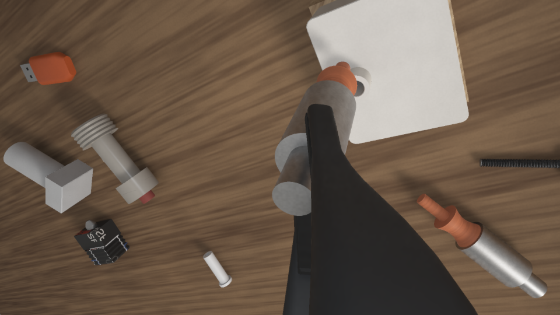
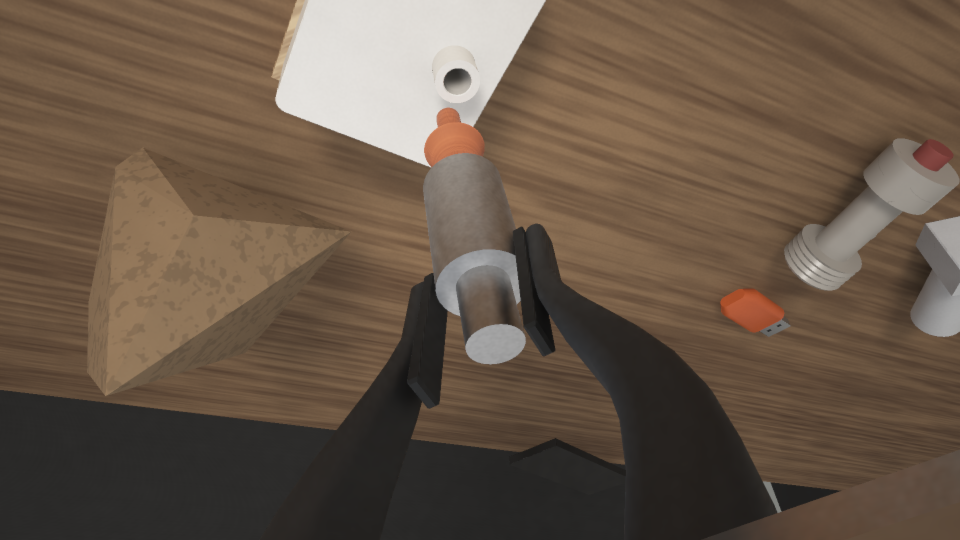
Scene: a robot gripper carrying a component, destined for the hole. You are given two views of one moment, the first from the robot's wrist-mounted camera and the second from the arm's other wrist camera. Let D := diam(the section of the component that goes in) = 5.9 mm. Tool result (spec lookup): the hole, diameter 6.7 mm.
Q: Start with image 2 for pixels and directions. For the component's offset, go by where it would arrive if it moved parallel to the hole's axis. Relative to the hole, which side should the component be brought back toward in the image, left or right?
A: Right
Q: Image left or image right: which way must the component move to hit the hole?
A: Image right
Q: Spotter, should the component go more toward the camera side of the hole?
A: Yes
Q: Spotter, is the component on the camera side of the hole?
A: No
